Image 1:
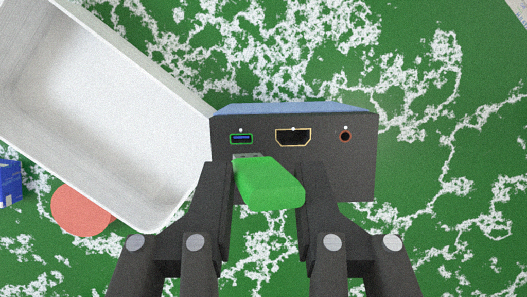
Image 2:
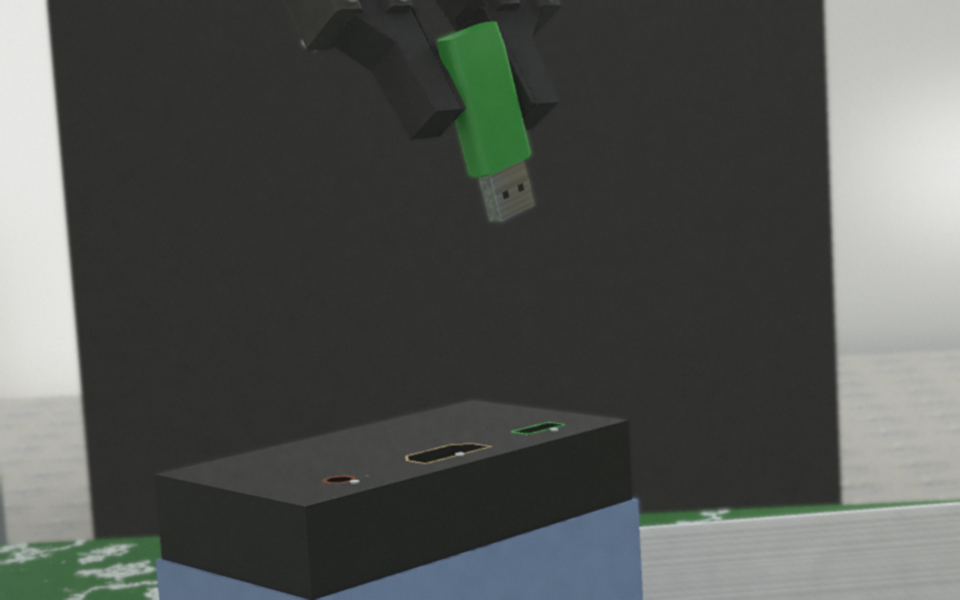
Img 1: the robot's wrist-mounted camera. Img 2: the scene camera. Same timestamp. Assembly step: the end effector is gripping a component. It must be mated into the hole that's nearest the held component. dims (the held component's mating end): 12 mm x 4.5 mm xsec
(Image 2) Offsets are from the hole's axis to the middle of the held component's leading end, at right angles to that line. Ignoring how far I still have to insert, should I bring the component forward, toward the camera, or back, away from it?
I should bring it back.
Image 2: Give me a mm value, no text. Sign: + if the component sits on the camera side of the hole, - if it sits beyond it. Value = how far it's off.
5.9
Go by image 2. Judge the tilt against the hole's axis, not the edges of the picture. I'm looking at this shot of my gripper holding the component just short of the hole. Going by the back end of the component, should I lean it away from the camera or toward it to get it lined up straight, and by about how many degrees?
Away from the camera, 10°
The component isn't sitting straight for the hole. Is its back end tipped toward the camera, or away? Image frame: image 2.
Toward
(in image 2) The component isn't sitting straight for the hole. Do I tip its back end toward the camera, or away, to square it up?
Away
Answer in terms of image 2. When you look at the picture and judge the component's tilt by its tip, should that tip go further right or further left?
The tip should go further left.
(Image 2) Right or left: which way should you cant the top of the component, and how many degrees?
Right, 10 degrees
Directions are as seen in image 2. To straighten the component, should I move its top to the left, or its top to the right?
Top to the right
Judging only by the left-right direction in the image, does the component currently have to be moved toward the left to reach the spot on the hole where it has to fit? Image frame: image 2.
No
